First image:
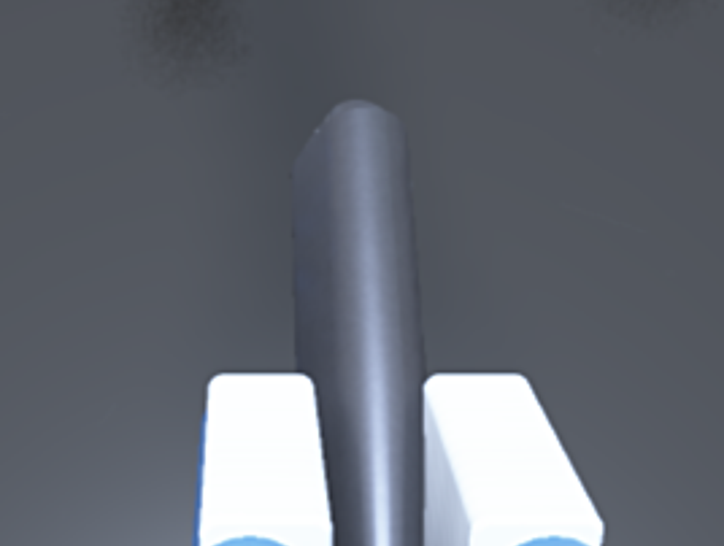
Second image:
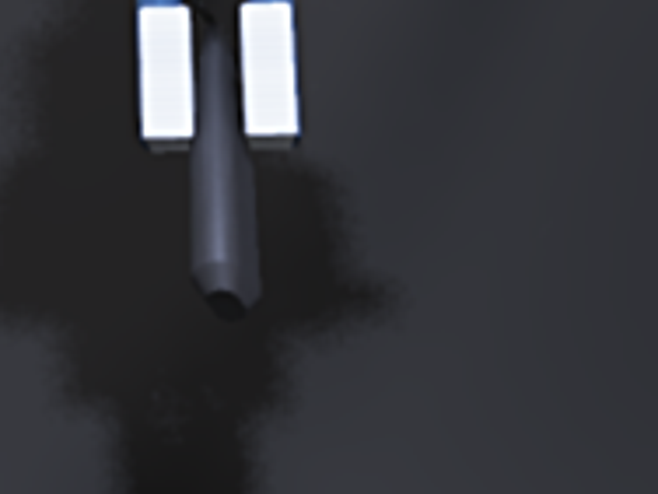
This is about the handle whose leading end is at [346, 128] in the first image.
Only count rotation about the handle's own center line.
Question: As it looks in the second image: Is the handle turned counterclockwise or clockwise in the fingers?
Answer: counterclockwise
